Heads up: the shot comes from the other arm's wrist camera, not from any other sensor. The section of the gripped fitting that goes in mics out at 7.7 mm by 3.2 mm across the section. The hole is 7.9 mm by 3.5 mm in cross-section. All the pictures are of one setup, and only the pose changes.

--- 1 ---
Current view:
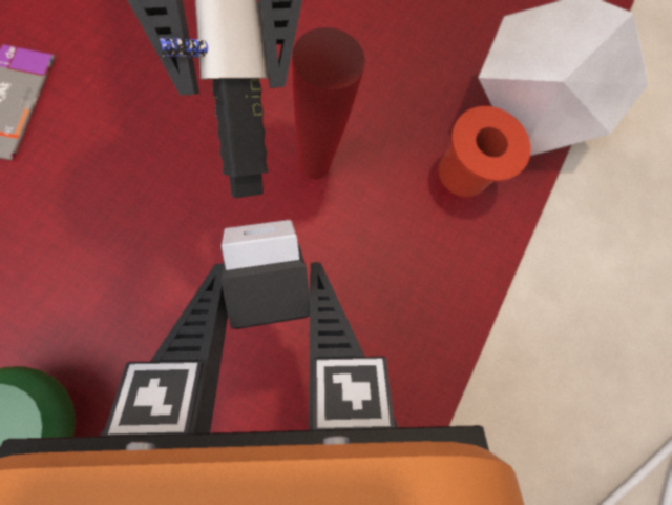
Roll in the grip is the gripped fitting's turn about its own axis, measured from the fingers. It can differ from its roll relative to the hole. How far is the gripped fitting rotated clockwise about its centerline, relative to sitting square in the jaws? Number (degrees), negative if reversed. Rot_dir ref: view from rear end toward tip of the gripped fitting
-23

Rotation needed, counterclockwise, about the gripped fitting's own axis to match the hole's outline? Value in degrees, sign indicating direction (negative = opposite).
-23

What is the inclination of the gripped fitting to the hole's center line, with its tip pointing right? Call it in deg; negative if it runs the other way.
-3
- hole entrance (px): (258, 231)
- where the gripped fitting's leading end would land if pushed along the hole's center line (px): (253, 232)

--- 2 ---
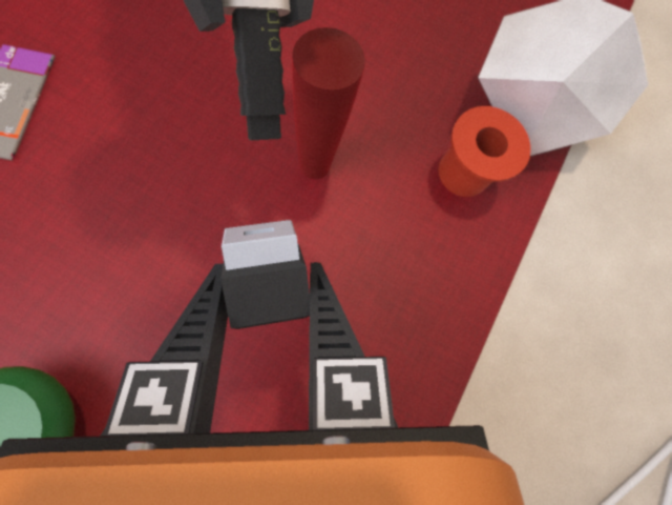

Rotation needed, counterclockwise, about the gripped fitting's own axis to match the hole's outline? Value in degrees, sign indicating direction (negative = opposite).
-10

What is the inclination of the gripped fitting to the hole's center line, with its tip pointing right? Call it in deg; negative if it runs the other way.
-3
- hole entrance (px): (258, 231)
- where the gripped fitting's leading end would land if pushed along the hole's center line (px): (277, 228)

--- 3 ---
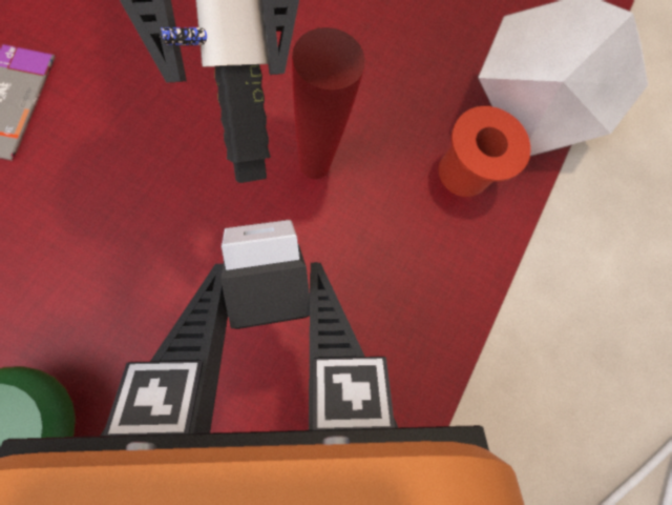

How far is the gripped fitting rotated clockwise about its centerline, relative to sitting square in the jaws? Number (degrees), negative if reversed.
-18

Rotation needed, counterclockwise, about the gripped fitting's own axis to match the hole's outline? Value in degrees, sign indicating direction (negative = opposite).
-18

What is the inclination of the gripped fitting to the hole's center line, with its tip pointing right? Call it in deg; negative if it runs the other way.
-2
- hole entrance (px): (258, 231)
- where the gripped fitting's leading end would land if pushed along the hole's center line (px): (258, 226)

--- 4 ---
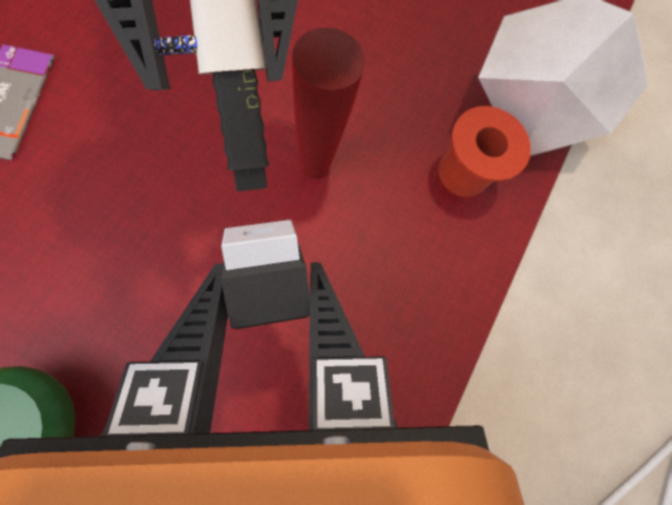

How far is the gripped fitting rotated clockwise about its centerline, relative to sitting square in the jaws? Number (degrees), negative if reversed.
0

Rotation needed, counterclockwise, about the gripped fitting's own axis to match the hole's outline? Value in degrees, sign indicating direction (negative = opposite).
0

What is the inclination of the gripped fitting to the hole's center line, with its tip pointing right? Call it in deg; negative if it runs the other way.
0
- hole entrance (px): (258, 231)
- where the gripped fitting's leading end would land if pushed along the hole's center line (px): (258, 231)

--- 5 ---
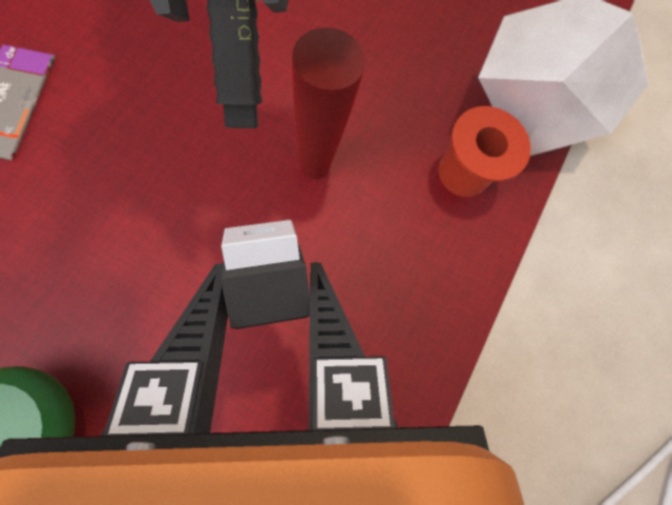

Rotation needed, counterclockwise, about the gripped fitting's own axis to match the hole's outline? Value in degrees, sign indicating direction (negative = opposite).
13

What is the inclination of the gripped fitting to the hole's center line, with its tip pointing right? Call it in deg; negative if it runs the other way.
-4
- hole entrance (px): (258, 231)
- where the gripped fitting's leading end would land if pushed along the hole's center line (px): (257, 227)
